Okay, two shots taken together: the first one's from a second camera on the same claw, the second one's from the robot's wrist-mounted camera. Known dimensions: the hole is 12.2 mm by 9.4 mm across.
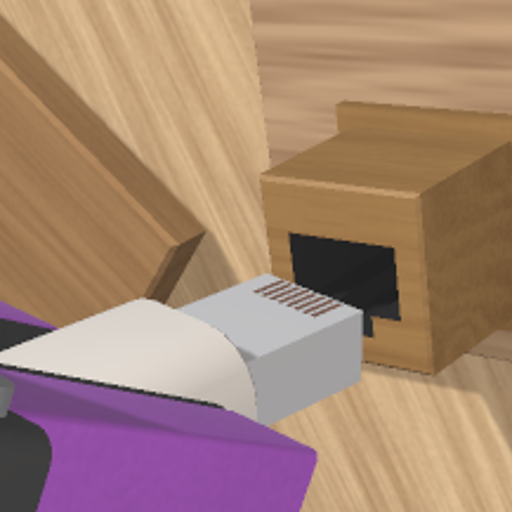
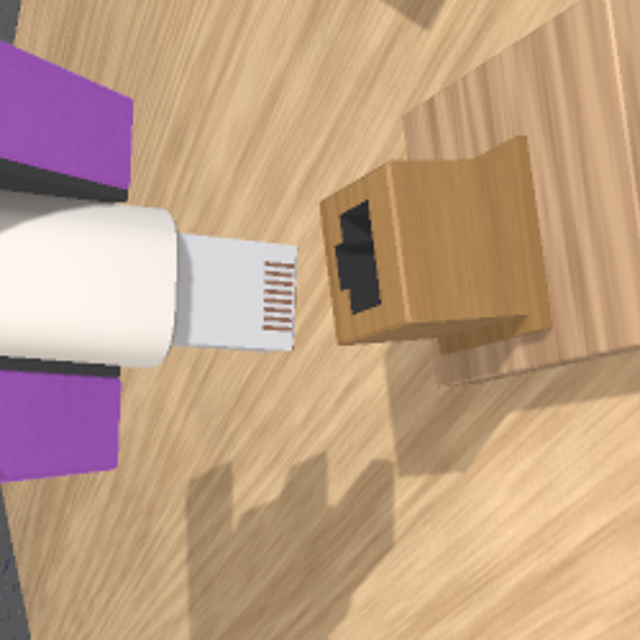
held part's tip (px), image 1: (315,325)
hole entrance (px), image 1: (343,276)
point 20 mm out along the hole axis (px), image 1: (209,359)
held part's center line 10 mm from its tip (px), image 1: (233,361)
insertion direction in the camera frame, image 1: [0.59, -0.49, 0.64]
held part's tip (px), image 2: (282,300)
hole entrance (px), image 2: (359,258)
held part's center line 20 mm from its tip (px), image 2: (115,285)
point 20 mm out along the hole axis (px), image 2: (200,266)
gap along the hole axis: 10 mm
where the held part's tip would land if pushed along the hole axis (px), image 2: (364,295)
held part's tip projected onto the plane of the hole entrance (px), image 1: (381,283)

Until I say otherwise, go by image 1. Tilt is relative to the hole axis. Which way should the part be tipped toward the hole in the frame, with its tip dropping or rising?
rising

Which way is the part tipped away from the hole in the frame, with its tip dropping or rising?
dropping

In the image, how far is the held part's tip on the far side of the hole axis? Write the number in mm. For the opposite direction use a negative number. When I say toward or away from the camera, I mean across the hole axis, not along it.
-4

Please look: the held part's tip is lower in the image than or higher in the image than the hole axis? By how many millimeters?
2 mm lower

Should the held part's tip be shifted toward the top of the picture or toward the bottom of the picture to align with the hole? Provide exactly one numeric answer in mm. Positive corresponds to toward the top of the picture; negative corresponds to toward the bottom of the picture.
2

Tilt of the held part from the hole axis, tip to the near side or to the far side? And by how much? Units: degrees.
5° to the near side

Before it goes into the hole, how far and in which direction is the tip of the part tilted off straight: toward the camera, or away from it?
5° toward the camera

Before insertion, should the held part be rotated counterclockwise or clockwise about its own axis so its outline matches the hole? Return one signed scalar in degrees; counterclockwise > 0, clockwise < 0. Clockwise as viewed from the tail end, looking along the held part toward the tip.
7

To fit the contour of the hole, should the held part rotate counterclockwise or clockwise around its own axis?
counterclockwise
